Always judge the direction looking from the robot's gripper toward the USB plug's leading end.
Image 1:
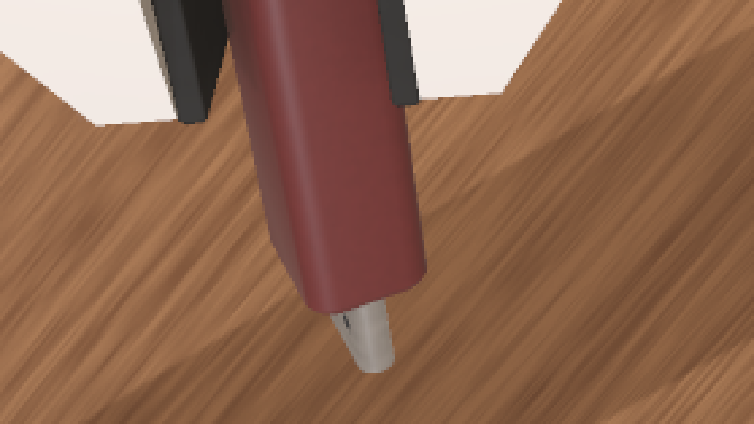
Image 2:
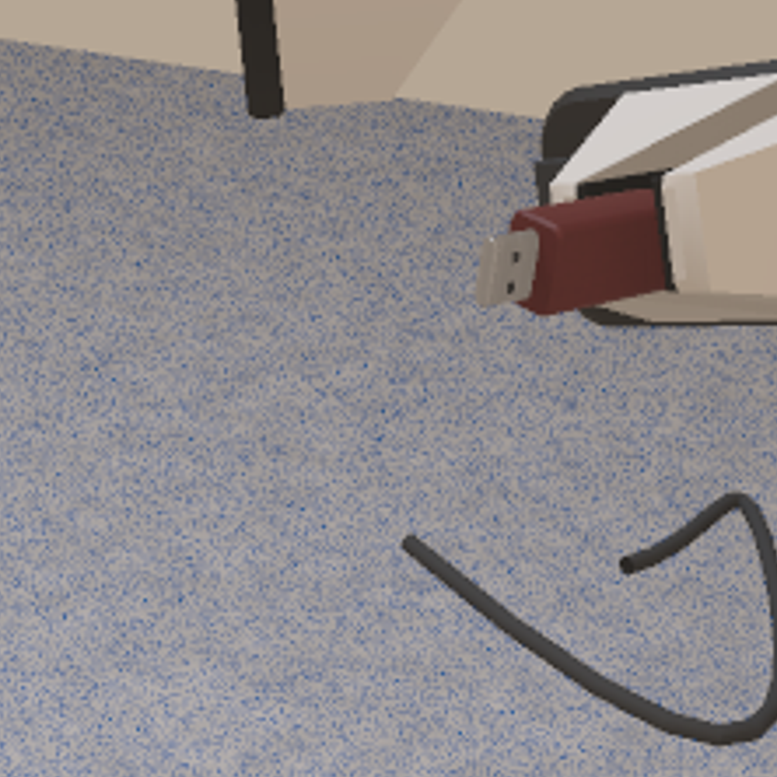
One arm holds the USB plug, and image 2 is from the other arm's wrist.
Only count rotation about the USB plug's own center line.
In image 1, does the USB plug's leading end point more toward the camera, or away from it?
Away
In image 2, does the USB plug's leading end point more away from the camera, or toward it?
Toward
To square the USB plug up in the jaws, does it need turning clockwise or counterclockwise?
Clockwise
